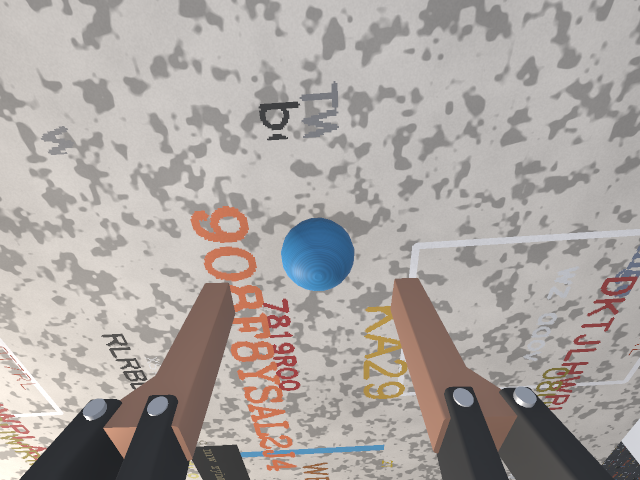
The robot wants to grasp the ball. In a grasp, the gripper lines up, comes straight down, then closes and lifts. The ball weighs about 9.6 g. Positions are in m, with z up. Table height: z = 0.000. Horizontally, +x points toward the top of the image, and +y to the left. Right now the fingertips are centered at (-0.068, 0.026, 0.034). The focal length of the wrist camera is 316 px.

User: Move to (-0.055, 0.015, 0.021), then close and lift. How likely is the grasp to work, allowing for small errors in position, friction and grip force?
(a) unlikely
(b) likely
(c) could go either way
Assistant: c
